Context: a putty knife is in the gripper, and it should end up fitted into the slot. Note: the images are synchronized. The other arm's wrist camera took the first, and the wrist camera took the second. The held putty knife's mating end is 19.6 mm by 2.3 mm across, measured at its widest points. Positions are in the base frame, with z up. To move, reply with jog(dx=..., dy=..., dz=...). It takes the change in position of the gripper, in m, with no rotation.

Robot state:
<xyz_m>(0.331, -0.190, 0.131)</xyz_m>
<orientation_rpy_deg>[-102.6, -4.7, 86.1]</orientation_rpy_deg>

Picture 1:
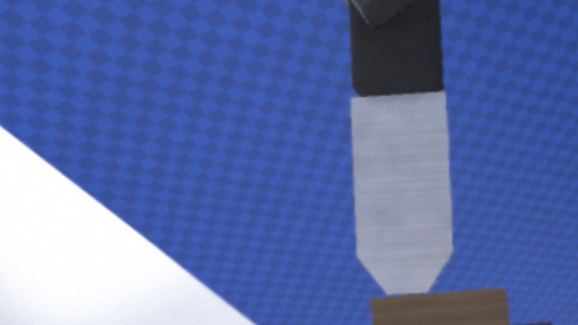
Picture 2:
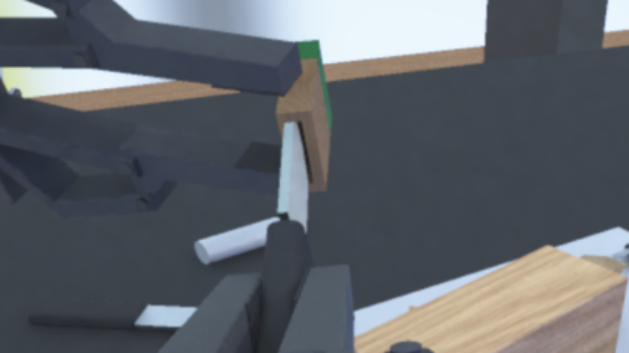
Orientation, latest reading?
[-102.6, -4.7, 86.1]
